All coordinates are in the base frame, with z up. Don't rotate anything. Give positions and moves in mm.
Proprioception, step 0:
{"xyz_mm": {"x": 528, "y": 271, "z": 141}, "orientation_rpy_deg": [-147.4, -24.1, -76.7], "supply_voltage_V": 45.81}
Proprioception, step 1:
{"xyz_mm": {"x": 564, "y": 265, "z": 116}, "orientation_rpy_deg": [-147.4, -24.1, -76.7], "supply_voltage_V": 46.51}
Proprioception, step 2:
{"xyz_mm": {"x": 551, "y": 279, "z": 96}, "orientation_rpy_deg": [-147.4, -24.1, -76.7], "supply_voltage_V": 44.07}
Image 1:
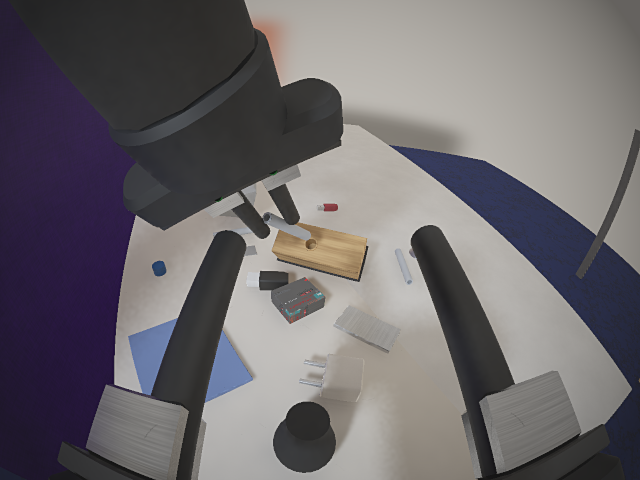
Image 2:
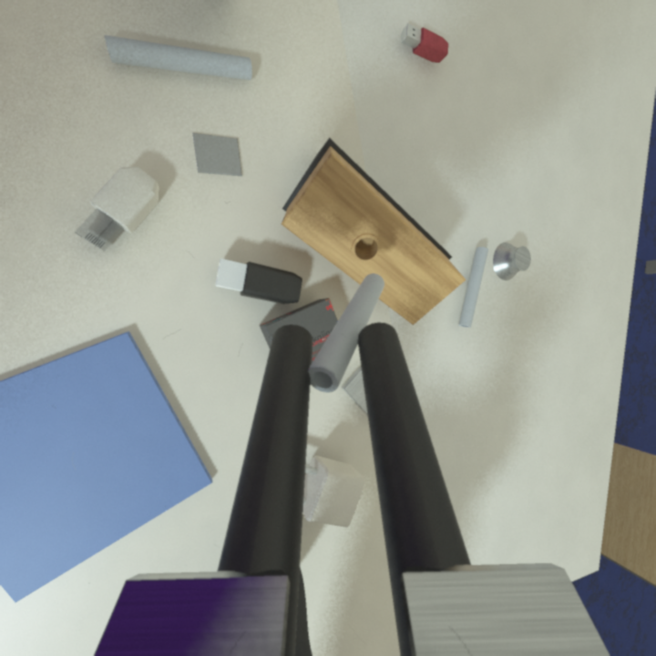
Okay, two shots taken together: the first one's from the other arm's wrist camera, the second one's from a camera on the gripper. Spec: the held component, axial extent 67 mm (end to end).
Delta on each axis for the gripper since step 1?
{"x": -13, "y": 14, "z": -20}

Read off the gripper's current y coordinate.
279

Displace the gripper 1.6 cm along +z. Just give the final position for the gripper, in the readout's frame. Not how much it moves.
{"x": 551, "y": 279, "z": 112}
